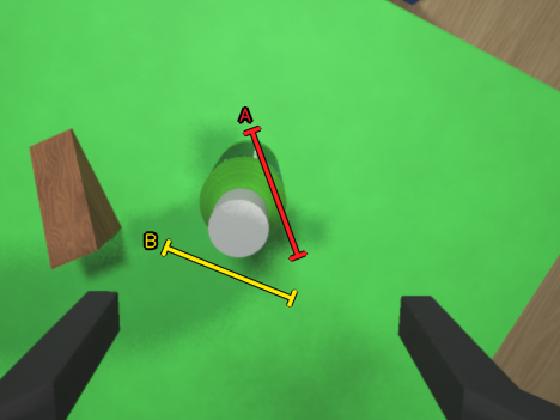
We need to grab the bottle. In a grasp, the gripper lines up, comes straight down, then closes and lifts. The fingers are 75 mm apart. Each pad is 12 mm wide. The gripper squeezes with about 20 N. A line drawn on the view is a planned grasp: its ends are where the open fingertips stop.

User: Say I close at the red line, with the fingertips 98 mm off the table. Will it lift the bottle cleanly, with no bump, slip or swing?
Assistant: No.
